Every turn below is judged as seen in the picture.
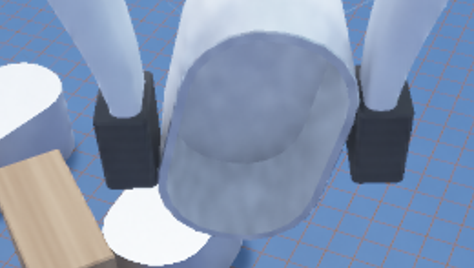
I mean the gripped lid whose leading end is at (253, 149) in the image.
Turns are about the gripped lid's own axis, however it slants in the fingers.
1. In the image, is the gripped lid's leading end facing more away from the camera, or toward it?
Toward
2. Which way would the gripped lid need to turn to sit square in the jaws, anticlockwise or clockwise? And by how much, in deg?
Anticlockwise, 16 degrees
